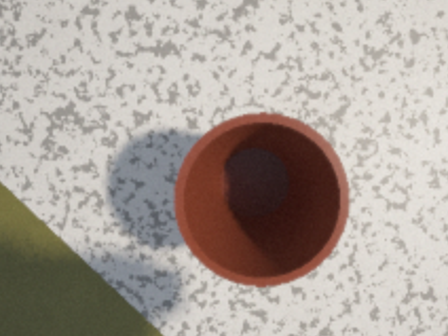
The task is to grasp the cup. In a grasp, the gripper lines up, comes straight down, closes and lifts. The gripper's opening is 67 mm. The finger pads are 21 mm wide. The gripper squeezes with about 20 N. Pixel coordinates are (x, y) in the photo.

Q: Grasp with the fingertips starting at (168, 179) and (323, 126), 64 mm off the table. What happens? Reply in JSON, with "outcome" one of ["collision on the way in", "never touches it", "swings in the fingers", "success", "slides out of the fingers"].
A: {"outcome": "success"}
